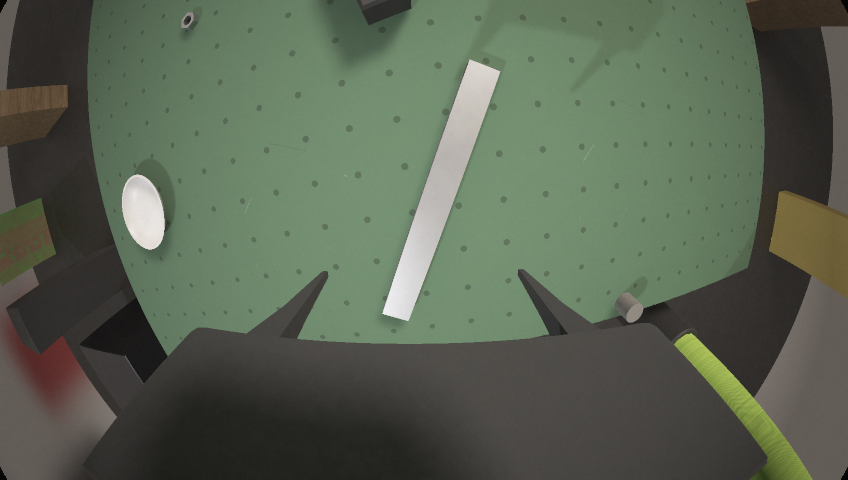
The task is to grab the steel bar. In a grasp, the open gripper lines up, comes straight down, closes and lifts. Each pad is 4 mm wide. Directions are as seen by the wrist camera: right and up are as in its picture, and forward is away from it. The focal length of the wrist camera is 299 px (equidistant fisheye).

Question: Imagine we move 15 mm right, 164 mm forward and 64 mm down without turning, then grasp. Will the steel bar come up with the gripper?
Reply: No

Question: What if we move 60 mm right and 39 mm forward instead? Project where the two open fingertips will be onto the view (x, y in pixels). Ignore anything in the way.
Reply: [436, 267] and [578, 263]

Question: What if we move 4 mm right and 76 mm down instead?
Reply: [343, 400] and [516, 397]

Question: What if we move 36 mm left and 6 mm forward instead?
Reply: [275, 270] and [451, 271]

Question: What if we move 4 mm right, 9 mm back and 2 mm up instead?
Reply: [329, 271] and [529, 269]
